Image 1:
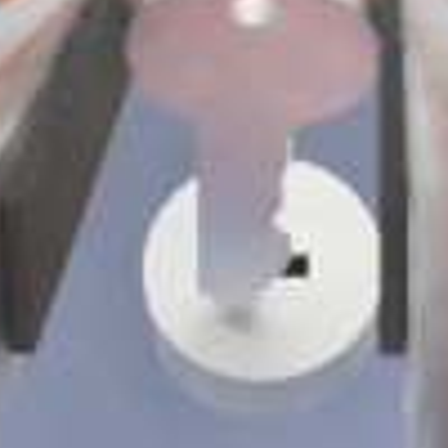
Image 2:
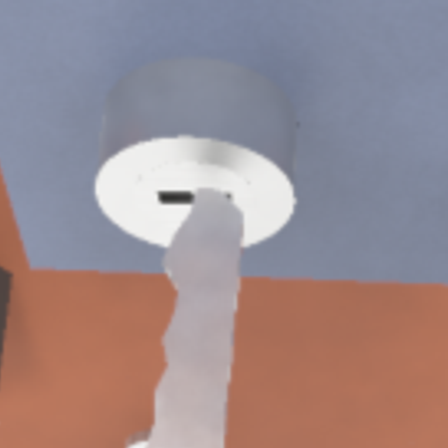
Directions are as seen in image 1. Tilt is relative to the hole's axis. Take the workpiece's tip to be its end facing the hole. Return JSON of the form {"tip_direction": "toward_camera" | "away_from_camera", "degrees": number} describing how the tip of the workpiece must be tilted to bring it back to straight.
{"tip_direction": "away_from_camera", "degrees": 6}
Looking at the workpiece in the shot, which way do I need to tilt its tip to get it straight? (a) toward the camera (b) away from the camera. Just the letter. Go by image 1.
b
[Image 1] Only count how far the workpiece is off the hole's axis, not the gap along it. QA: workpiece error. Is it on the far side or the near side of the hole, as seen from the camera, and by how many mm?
Near side, 4.2 mm
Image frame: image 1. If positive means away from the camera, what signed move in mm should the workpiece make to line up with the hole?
+4.2 mm
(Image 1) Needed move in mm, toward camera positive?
-4.2 mm
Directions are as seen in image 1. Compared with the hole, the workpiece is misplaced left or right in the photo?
Left
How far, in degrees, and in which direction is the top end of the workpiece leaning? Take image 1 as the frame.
3° to the right
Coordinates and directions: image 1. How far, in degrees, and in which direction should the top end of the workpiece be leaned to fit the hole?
3° to the left
